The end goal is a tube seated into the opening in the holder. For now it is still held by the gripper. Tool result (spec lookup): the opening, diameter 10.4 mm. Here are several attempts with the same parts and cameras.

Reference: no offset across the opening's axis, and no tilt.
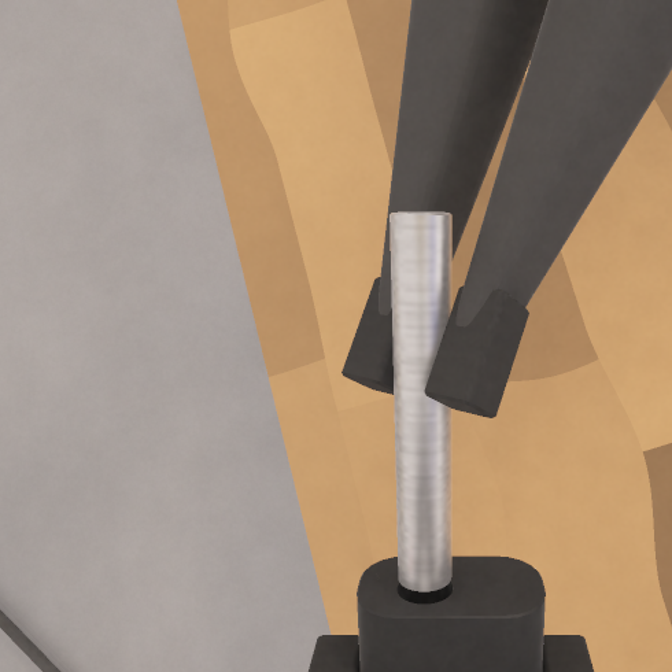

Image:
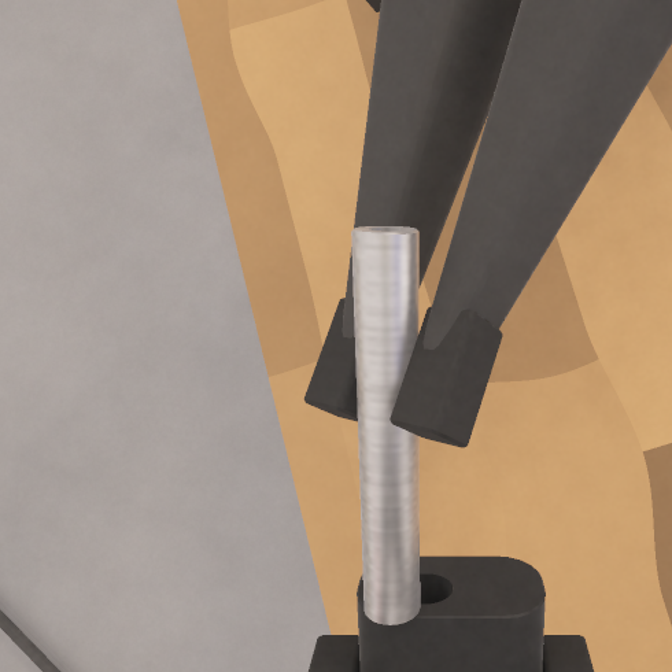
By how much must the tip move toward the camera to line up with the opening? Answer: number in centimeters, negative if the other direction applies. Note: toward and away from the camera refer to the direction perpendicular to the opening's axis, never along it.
-0.63
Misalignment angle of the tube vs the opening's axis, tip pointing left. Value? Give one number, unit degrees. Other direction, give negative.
+0.5
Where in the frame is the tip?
(392, 607)
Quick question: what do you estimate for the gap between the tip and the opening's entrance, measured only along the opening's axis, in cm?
0.04 cm

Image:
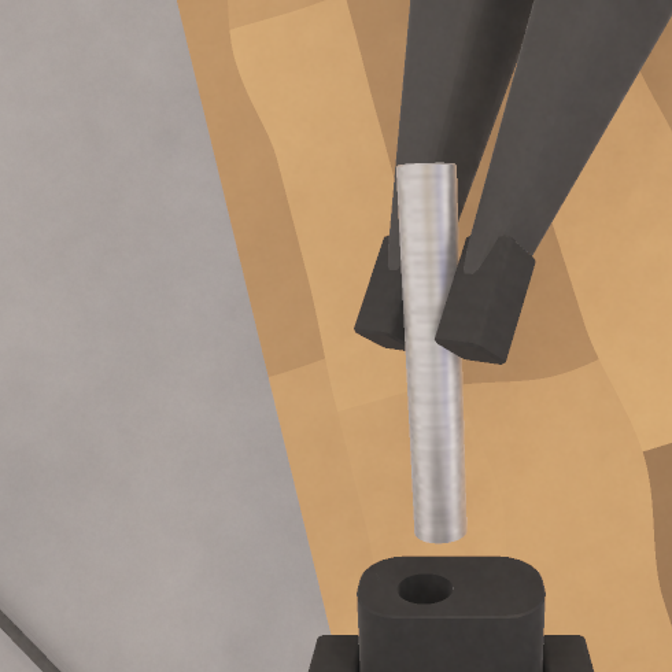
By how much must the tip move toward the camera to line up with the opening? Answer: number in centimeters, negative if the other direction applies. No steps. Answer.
+0.37
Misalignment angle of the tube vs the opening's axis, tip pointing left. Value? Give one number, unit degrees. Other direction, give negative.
-1.8
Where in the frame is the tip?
(440, 531)
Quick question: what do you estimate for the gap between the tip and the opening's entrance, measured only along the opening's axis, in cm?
0.98 cm

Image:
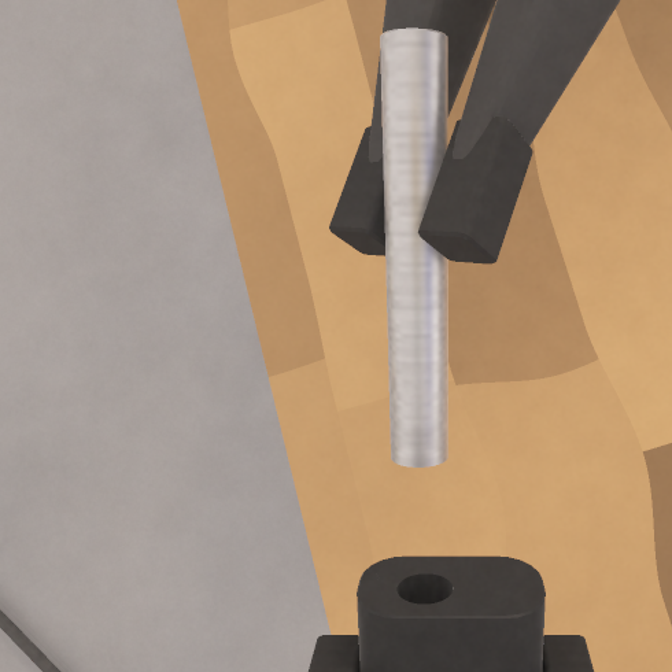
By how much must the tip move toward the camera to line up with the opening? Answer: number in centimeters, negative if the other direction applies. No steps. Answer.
-0.28
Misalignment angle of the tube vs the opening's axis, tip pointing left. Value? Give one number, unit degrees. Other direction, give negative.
0.0
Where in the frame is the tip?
(419, 456)
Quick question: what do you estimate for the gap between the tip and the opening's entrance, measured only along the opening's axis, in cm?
2.72 cm

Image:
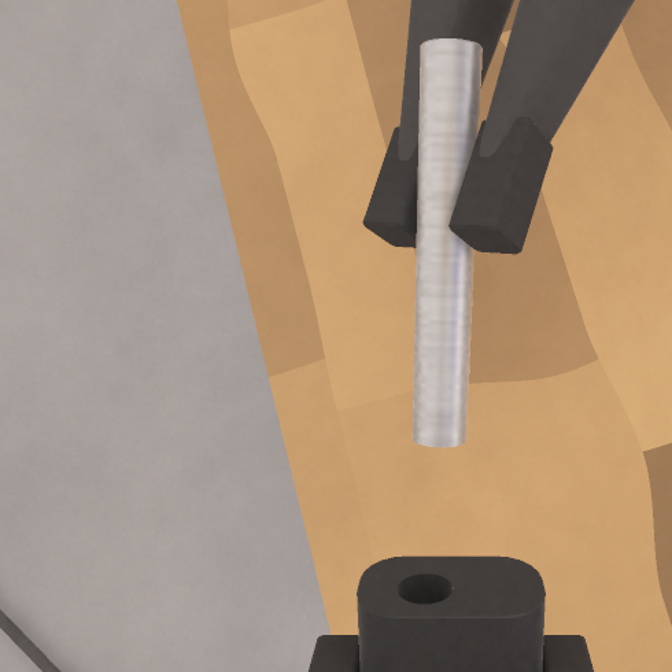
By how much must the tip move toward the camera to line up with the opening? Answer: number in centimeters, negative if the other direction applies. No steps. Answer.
+0.46
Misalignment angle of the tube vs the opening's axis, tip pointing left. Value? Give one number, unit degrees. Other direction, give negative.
+2.0
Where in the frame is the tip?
(439, 438)
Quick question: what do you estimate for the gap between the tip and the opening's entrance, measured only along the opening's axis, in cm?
2.77 cm

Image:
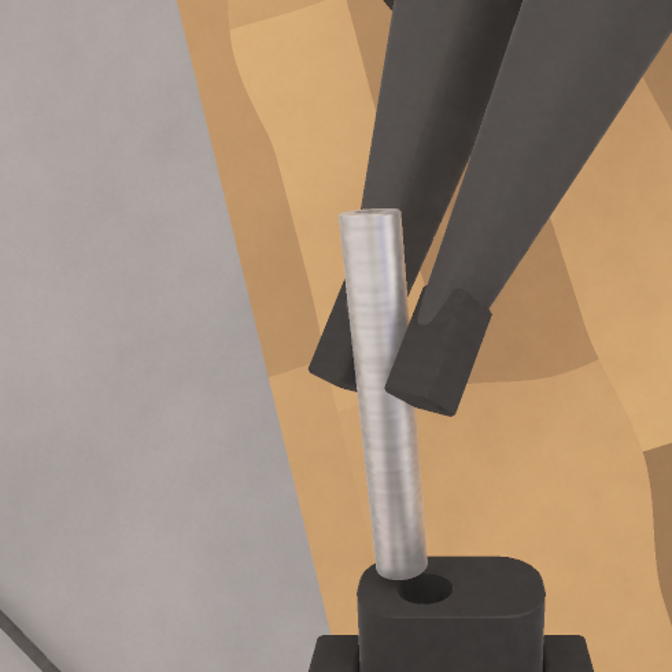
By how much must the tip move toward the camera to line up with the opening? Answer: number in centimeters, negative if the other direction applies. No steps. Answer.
+0.40
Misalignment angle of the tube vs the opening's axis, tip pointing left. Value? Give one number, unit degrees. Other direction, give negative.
-3.3
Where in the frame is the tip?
(401, 564)
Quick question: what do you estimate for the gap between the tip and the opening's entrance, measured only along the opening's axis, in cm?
0.28 cm

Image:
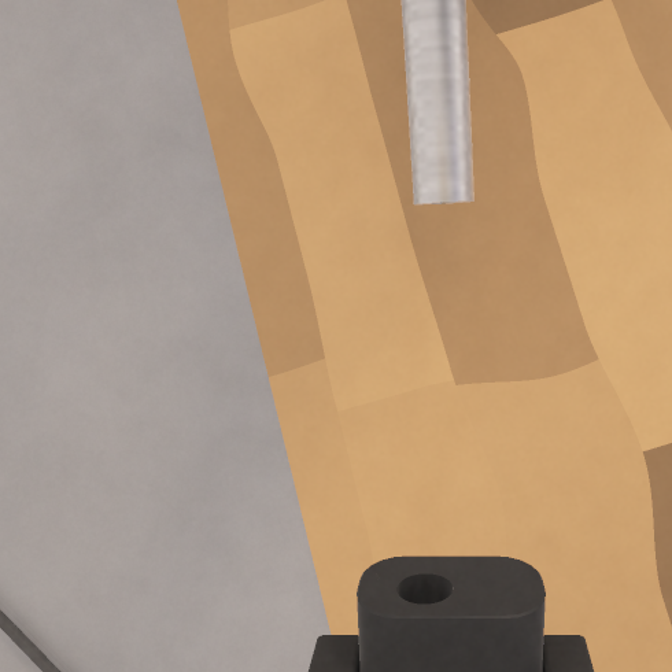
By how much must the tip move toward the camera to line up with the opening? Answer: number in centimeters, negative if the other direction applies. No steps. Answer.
+0.26
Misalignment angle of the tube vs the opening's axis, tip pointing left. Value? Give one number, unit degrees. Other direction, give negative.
-2.9
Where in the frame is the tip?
(444, 202)
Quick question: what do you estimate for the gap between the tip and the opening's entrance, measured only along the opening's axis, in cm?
6.89 cm

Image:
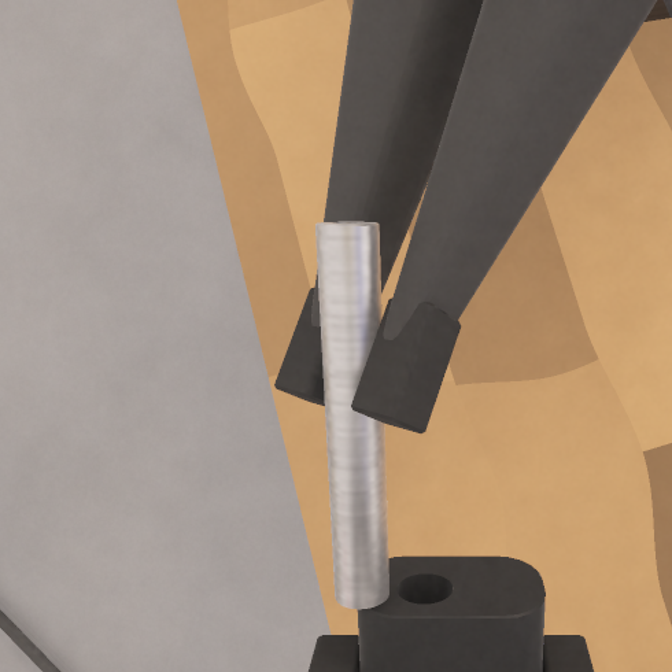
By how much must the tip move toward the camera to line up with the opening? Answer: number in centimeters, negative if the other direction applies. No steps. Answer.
-0.22
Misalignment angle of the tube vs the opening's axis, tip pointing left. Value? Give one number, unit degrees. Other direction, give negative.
0.0
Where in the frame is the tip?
(362, 593)
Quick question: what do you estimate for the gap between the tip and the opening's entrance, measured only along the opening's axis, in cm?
0.09 cm
